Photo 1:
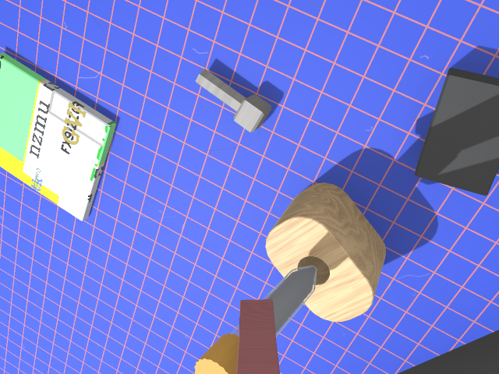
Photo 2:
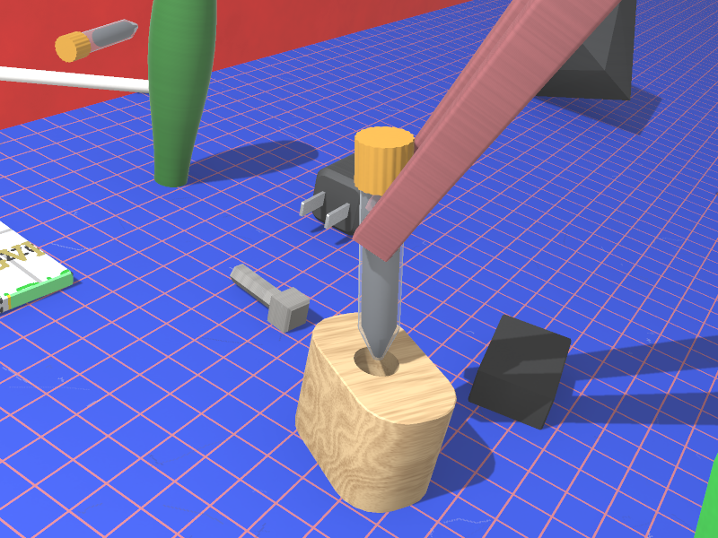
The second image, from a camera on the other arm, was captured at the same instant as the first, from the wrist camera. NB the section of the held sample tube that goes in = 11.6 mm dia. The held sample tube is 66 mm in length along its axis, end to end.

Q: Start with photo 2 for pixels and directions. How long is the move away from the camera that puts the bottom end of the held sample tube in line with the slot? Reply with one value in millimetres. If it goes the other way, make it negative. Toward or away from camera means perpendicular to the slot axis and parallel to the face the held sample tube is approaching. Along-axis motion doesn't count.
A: -1
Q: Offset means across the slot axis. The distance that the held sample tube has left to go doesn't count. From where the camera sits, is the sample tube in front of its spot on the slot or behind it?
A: behind
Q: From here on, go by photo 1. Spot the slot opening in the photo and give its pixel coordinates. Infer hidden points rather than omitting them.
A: (313, 270)
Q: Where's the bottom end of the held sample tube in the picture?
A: (313, 268)
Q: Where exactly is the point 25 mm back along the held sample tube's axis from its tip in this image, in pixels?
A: (282, 303)
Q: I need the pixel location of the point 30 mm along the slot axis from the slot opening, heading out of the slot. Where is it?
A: (290, 317)
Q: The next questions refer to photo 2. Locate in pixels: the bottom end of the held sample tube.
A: (377, 357)
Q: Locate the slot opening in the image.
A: (376, 361)
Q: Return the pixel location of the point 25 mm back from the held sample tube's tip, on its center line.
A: (380, 281)
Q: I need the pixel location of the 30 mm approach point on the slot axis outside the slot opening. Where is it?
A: (399, 272)
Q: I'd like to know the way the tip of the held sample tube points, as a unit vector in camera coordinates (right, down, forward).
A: [-0.01, 0.86, 0.50]
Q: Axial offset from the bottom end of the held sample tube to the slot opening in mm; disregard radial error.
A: 0 mm
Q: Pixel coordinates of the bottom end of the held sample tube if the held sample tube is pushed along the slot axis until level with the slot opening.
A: (377, 358)
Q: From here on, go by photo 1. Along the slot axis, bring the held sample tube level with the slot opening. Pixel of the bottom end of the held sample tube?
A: (313, 267)
